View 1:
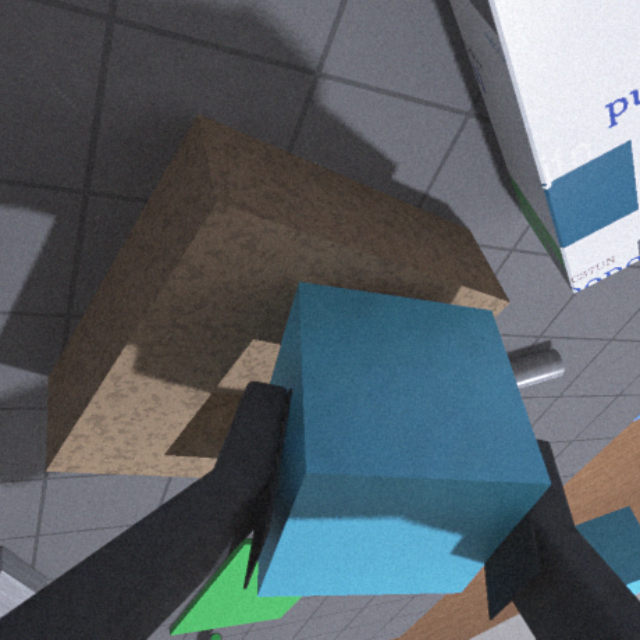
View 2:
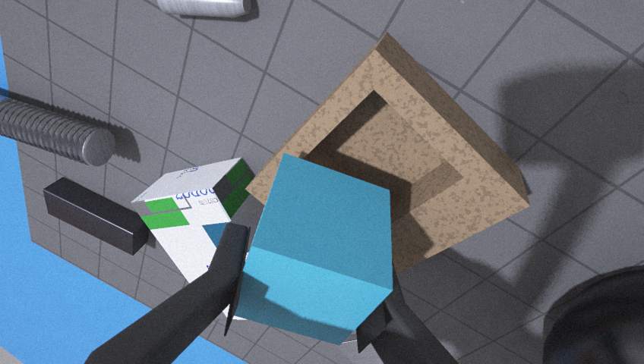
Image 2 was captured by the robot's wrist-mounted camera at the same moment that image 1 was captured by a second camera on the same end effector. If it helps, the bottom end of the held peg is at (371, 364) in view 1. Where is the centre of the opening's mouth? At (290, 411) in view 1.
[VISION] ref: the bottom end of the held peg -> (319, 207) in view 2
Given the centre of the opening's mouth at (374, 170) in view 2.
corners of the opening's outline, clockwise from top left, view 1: (253, 339), (411, 370), (317, 464), (163, 455)
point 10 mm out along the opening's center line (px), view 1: (299, 449)
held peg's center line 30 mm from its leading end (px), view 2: (307, 275)
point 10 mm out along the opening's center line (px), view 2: (369, 186)
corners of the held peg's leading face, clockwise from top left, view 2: (283, 152), (389, 190), (347, 251), (258, 223)
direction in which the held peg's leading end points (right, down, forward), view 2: [0.12, -0.65, 0.75]
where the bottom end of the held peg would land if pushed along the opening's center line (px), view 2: (322, 200)
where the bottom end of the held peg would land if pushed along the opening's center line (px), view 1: (365, 346)
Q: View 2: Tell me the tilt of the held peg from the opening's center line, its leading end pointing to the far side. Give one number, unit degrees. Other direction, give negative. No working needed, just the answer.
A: -4
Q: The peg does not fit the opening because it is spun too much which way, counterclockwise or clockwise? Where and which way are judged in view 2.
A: counterclockwise
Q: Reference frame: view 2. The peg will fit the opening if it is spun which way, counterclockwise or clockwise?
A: clockwise
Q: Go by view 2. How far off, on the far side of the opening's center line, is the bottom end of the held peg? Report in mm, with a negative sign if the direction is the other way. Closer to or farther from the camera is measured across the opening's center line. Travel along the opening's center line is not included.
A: 21.7
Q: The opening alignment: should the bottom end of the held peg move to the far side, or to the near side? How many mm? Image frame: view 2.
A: near side, 21.7 mm
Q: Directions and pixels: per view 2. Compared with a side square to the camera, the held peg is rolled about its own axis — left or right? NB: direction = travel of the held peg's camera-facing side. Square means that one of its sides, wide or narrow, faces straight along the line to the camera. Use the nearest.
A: right
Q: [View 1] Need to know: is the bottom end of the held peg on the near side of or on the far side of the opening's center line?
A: near side
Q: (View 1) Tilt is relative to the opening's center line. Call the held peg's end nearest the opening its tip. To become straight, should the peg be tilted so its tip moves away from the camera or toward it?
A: It should be tilted so its tip moves toward the camera.
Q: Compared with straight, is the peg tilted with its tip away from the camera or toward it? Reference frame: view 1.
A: It's tilted with its tip away from the camera.
